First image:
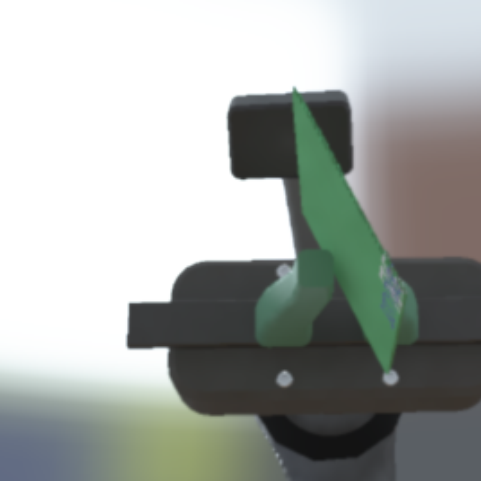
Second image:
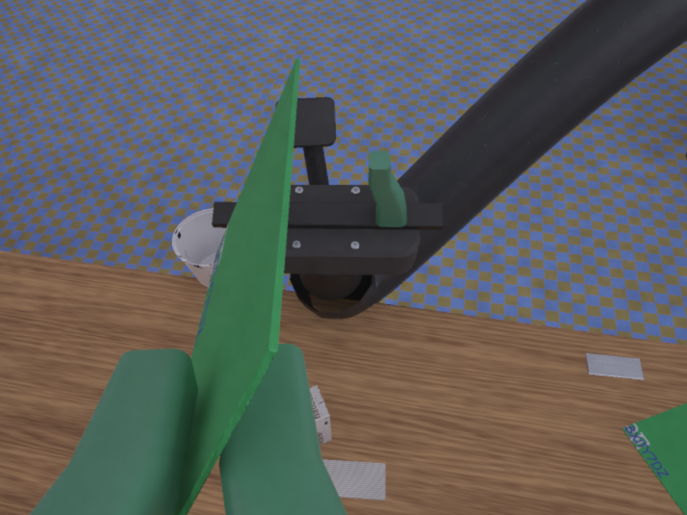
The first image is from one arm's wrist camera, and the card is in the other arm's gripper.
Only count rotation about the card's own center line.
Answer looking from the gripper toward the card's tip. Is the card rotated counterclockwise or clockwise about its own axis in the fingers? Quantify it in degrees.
26° clockwise
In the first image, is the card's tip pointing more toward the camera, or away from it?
toward
